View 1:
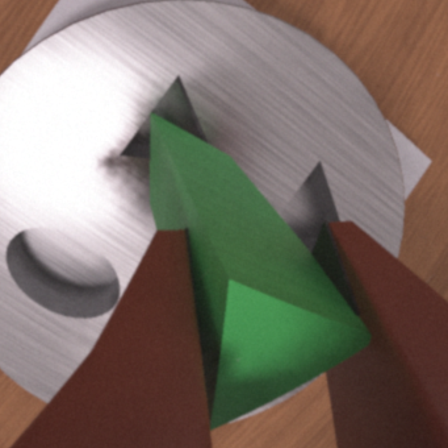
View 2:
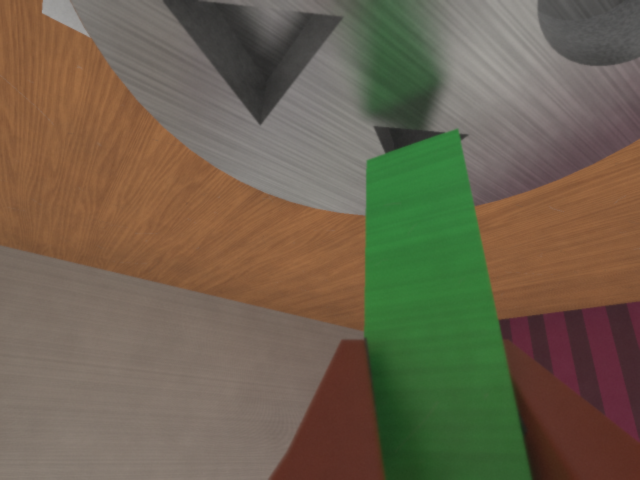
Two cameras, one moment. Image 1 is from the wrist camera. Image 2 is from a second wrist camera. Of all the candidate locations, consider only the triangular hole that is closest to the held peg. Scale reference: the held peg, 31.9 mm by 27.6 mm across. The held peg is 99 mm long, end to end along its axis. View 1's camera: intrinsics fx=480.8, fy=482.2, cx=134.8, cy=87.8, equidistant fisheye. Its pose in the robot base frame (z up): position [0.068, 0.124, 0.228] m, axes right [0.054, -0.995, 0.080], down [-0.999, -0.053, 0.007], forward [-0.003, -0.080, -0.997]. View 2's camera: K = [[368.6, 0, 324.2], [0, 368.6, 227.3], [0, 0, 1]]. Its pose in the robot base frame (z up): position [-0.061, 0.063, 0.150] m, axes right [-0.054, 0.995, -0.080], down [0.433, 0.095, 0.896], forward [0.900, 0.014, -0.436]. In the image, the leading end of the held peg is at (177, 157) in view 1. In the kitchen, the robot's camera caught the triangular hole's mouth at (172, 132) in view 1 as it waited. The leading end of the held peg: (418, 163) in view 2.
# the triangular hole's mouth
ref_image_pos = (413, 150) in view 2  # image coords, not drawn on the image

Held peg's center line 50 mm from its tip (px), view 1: (210, 223)
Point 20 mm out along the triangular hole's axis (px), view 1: (177, 144)
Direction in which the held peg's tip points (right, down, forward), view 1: [-0.07, -0.18, 0.98]
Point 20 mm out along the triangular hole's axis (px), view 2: (419, 191)
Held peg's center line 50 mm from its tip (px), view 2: (431, 291)
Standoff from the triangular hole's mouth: 12.1 mm
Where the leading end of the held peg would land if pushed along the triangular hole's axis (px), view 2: (414, 138)
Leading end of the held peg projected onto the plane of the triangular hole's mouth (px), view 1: (174, 149)
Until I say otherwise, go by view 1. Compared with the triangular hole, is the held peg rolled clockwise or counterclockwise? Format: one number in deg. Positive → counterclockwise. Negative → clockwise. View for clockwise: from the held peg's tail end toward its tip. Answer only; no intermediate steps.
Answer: 36
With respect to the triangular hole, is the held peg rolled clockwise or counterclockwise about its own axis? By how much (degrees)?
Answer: Counterclockwise, 36 deg
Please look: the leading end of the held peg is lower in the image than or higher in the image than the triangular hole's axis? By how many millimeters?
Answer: Lower, 6.4 mm
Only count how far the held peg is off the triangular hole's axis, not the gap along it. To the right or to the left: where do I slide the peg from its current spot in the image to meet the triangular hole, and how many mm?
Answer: To the left, 0.8 mm
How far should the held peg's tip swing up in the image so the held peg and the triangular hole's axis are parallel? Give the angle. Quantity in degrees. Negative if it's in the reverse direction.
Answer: -4
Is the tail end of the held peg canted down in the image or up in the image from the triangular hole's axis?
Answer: Down
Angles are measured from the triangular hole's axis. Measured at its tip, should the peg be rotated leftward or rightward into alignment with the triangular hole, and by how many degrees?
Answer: Rightward, 4°
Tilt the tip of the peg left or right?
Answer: Right
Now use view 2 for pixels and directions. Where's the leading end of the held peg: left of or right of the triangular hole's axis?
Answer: Right
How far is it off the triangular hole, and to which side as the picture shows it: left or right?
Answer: 1.2 mm to the right
